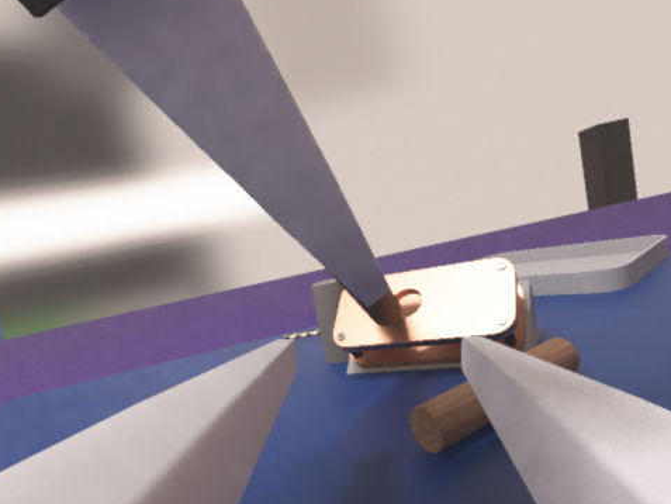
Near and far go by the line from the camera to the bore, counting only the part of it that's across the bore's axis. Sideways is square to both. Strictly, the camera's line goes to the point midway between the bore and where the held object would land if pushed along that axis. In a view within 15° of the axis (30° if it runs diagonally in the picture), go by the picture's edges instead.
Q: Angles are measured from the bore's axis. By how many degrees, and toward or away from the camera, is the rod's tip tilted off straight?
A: 17 degrees, away from the camera.
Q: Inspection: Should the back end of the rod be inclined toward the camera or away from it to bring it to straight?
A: The back end should be inclined 17° away from the camera.
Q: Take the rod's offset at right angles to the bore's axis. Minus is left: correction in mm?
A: 9.4 mm
